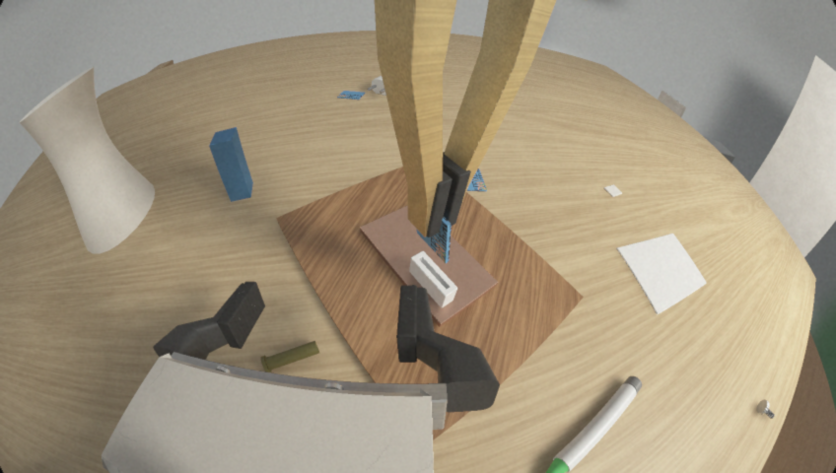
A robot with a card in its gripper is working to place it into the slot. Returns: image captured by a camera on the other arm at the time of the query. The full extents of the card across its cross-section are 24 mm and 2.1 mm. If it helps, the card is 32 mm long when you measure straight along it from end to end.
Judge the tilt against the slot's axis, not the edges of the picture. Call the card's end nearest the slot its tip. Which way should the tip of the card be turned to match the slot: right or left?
Left

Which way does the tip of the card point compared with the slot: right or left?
Right

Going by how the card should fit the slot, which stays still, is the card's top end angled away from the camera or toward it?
The top end is angled 8 degrees toward the camera.

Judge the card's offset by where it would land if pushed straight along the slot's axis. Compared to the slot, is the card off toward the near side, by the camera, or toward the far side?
Toward the far side, 3.7 mm.

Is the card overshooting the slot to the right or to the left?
left
